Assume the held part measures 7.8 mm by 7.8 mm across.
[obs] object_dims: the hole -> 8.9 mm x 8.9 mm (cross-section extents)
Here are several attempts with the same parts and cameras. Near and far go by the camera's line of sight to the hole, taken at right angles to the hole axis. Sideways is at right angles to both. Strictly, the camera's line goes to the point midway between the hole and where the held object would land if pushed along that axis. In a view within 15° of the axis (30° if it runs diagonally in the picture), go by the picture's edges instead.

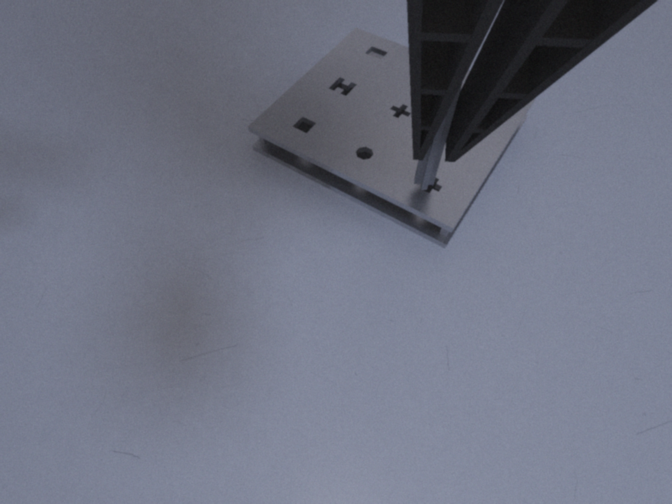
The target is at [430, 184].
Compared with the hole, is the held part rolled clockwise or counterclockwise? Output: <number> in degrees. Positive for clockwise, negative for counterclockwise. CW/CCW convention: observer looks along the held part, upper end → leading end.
-29

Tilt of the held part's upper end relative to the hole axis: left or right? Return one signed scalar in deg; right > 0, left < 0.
0

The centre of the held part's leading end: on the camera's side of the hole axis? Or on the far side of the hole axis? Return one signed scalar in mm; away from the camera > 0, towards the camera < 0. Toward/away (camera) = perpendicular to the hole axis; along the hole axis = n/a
-2.9

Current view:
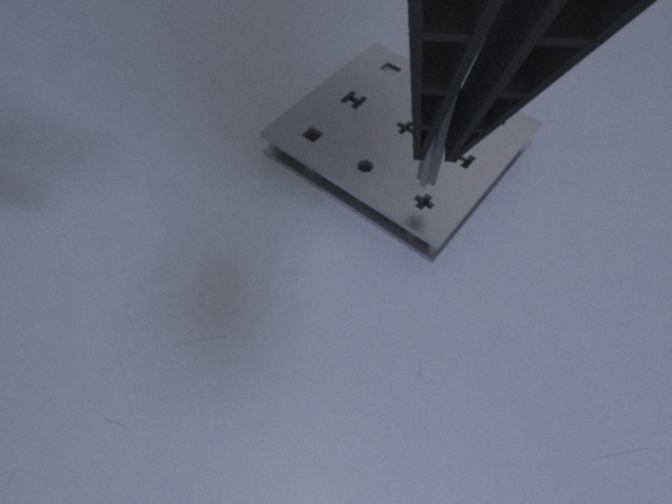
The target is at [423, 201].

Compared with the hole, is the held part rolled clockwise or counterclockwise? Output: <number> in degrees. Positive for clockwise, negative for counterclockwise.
-8

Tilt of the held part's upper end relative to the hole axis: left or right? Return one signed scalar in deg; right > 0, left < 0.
-1

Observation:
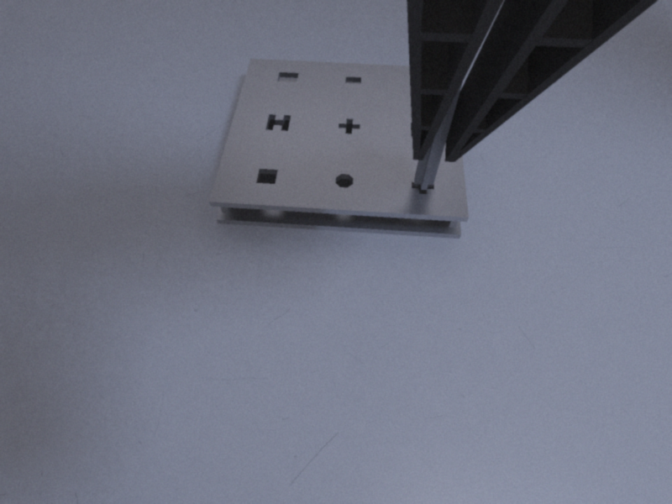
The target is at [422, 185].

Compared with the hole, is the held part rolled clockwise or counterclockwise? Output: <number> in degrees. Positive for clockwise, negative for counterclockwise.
0

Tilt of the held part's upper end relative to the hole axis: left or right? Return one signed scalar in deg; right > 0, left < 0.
0

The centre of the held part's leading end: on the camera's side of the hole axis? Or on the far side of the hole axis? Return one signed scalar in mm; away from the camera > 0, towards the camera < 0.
0.0

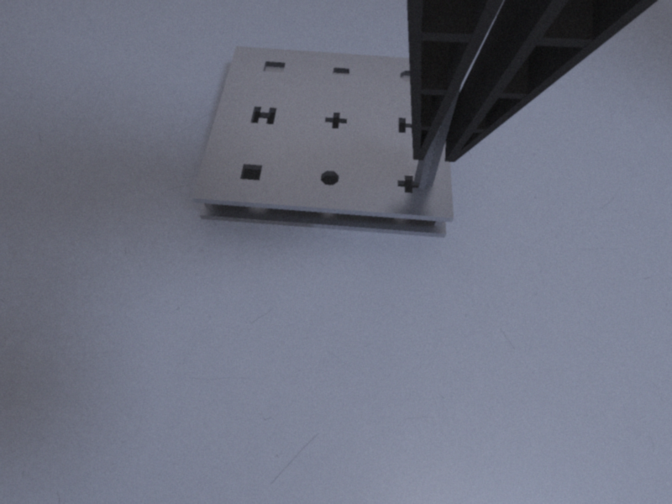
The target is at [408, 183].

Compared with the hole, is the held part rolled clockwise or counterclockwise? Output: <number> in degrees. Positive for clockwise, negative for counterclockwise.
16

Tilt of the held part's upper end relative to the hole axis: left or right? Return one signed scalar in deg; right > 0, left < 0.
-2

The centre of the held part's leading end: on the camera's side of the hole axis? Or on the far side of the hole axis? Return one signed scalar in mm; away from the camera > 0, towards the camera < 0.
2.3

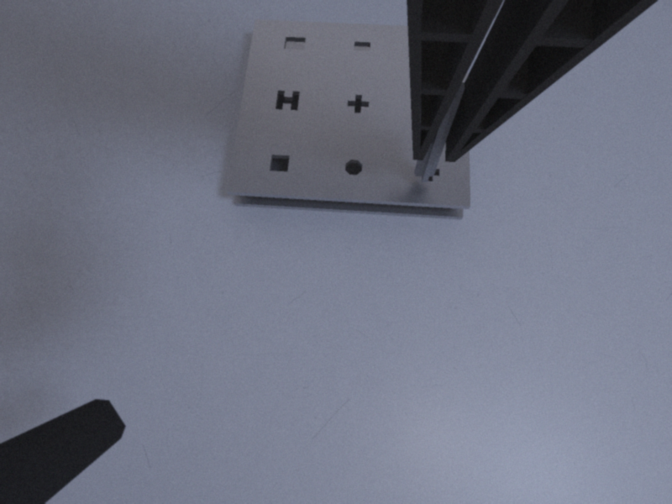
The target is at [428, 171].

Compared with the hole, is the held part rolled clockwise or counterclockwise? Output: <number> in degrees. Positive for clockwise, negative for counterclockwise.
-5

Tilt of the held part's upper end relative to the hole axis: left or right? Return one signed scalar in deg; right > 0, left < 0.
-1

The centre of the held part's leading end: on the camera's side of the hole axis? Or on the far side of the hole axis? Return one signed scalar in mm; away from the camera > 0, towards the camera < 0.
-5.6

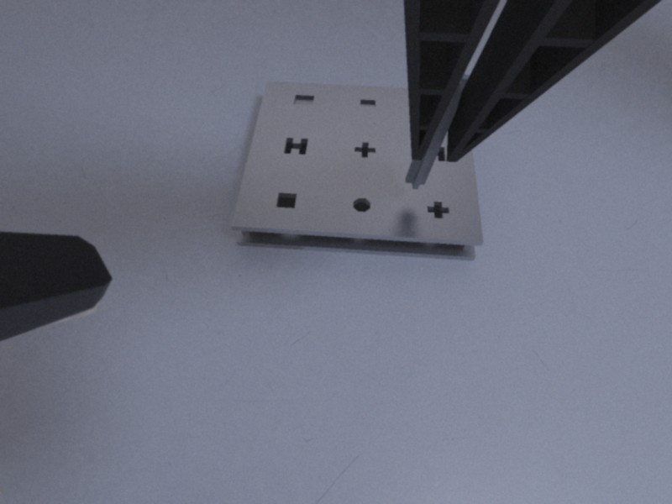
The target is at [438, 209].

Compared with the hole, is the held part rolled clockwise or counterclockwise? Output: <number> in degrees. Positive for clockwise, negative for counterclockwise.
0

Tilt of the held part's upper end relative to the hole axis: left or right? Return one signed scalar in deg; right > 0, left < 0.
6

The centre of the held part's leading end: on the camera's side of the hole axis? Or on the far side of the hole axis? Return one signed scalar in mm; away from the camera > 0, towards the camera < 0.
1.8

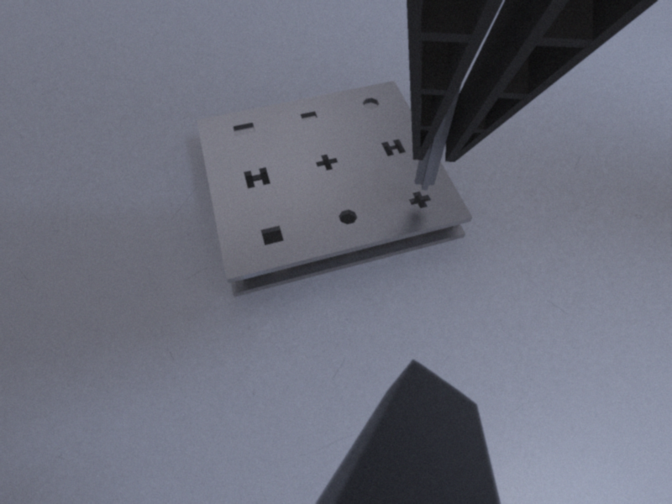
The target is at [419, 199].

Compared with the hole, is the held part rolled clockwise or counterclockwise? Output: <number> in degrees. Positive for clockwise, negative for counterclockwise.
21

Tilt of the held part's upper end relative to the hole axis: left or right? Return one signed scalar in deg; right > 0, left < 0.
0

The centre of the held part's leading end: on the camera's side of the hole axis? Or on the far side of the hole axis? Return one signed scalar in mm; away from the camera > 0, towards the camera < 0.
-0.2

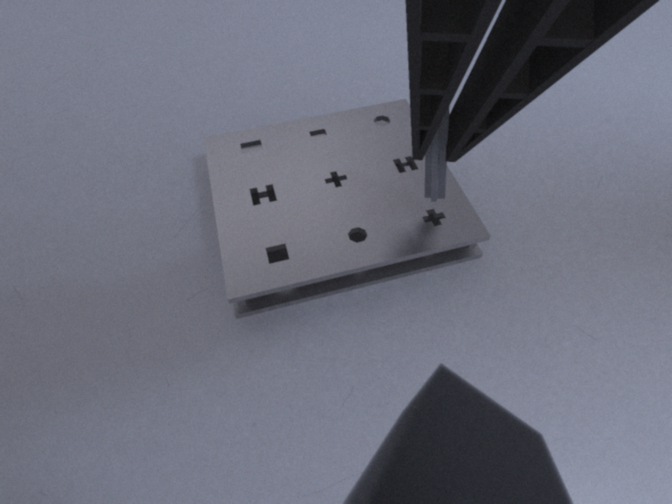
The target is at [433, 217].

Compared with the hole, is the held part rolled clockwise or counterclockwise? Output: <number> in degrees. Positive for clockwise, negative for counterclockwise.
32

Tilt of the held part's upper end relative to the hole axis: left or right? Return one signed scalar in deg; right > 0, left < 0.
-10

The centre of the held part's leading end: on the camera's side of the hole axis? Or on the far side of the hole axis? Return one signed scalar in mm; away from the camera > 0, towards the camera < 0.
2.7
